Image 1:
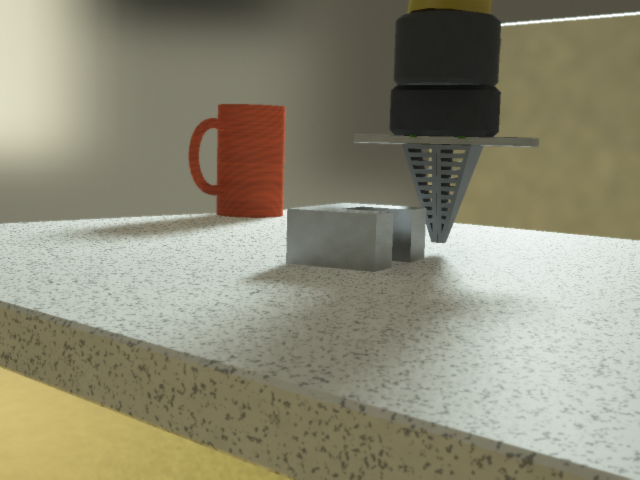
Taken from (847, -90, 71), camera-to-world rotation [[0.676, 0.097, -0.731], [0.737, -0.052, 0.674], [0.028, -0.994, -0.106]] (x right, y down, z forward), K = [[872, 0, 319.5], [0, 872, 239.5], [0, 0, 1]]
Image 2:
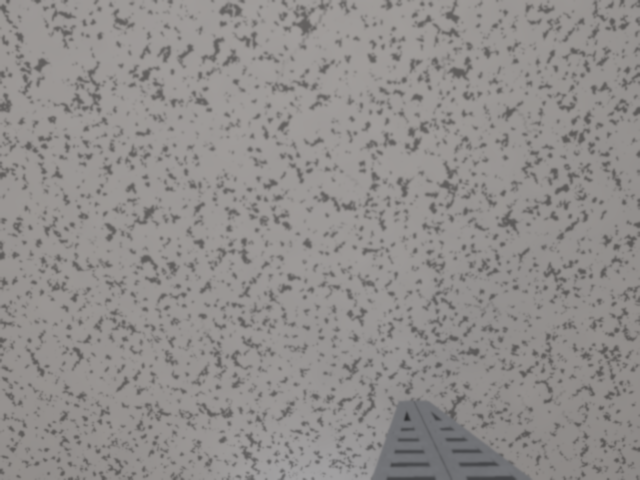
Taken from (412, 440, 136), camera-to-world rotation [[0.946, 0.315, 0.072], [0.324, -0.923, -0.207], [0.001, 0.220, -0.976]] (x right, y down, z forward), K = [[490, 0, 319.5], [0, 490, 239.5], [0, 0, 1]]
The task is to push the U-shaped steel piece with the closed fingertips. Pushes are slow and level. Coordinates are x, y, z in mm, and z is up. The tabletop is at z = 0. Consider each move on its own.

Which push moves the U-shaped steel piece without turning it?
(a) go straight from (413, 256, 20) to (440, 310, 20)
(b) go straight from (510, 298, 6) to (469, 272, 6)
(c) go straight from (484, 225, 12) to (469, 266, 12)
(c)

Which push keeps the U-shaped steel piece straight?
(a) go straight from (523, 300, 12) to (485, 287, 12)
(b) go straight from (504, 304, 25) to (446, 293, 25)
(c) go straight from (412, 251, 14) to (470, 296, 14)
(b)

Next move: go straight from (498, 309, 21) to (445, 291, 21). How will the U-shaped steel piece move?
It slides along with almost no turn.

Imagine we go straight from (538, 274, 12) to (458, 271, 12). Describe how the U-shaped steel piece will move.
It slides, and turns clockwise by about 45° (seen from above).

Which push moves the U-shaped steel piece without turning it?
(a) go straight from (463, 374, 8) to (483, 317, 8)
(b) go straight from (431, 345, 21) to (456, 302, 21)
(b)

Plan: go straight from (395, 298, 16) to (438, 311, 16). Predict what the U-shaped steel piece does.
It slides, and turns clockwise by about 15° (seen from above).
